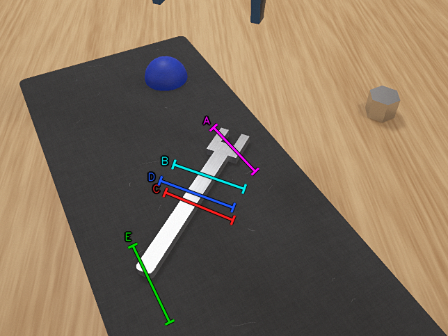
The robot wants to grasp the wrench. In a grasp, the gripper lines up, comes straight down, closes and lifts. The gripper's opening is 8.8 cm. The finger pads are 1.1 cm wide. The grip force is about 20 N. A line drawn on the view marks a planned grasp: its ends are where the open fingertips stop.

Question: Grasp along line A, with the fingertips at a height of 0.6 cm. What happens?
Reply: It swings in the fingers, since they grip too far from its center of mass.
